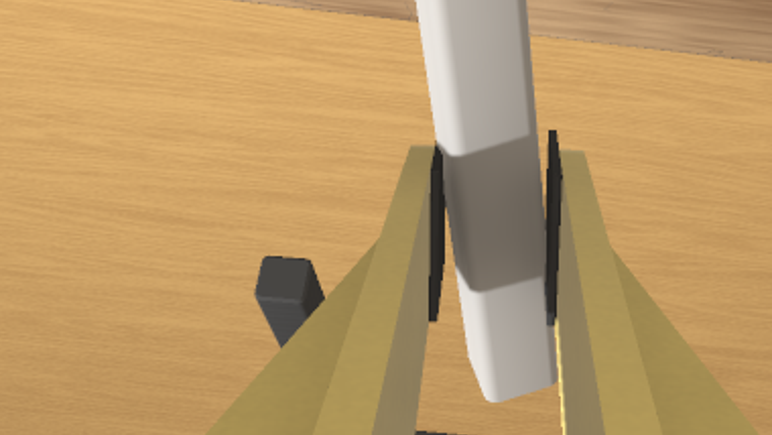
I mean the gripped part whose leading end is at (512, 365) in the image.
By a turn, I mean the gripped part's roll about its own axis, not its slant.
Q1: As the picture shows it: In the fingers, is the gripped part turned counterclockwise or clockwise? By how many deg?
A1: counterclockwise, 19.1°
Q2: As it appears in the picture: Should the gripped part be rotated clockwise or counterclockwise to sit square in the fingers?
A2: clockwise
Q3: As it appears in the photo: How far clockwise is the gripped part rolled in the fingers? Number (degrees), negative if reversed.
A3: -19.1
